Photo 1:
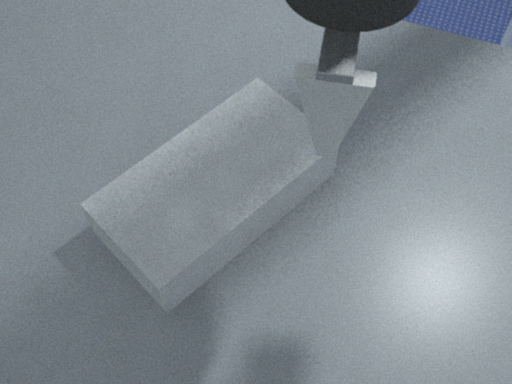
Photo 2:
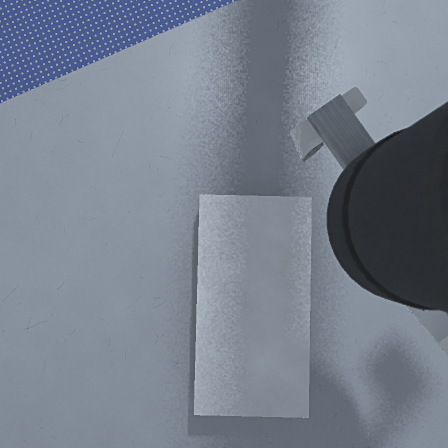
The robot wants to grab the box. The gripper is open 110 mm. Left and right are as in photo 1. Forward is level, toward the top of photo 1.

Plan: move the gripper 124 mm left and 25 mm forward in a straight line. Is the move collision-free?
Yes
